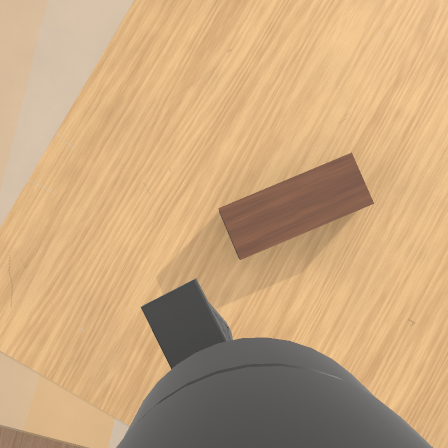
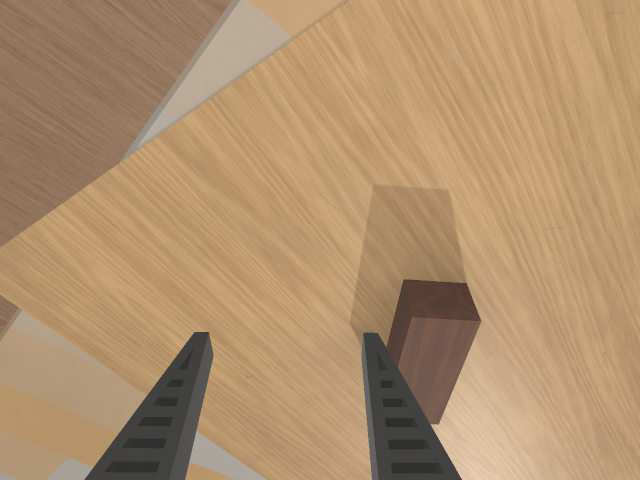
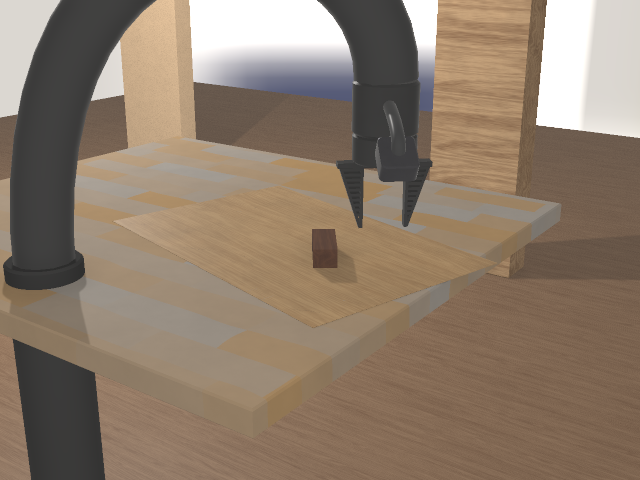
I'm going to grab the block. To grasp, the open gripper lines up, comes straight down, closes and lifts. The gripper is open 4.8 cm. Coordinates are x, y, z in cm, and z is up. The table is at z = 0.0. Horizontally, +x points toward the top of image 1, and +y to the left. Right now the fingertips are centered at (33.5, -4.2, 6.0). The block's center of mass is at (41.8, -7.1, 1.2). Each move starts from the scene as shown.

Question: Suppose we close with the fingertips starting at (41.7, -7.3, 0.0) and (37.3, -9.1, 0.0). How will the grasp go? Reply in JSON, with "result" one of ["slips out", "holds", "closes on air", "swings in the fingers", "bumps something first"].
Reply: {"result": "bumps something first"}

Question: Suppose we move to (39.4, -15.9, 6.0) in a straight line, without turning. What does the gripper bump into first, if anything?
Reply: Nothing

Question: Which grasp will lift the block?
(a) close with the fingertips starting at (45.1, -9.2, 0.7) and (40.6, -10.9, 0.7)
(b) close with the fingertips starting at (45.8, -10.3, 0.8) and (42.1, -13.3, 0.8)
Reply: (a)
